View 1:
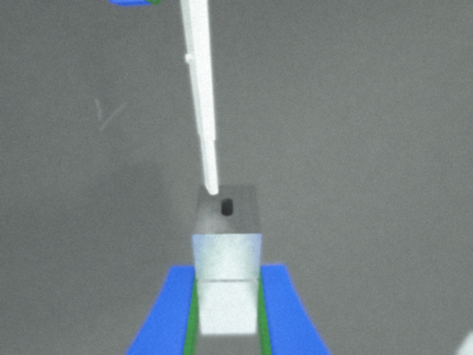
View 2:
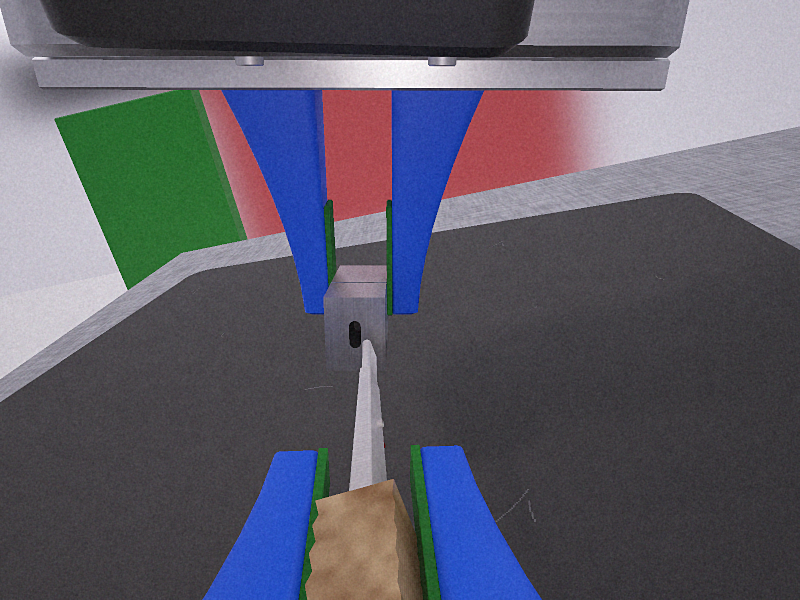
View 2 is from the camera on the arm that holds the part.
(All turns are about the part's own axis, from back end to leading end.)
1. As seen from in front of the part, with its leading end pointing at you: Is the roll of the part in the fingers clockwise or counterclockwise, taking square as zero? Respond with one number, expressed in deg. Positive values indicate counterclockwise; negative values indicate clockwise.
-17.3

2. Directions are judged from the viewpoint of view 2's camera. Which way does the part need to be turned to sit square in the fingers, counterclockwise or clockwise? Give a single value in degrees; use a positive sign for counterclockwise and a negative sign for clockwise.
-17.3

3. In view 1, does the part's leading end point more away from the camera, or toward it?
Away

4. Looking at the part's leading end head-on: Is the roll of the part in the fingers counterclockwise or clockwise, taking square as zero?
Clockwise

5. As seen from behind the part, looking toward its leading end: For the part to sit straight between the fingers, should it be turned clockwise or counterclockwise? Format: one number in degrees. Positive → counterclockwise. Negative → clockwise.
-17.3

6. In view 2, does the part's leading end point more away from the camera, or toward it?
Away
